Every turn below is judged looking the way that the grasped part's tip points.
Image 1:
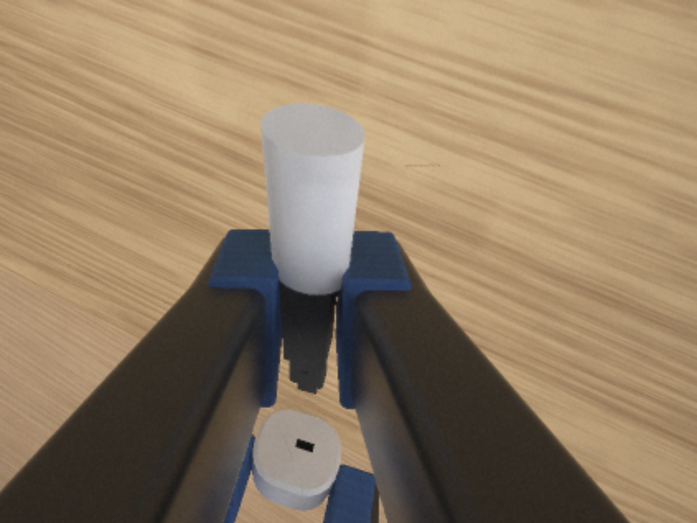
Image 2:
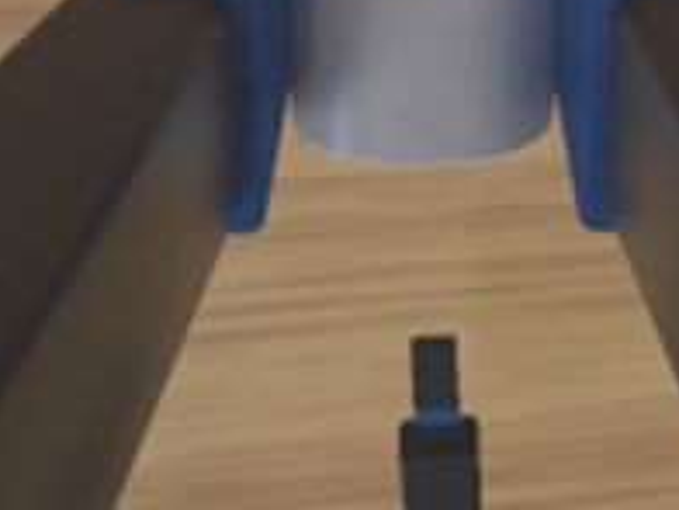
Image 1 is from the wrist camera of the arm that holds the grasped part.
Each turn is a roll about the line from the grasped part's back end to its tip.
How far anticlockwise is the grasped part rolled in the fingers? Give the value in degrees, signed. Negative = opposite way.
-14

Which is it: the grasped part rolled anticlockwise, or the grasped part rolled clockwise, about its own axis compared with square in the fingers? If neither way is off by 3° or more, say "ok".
clockwise

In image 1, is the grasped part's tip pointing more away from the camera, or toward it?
away
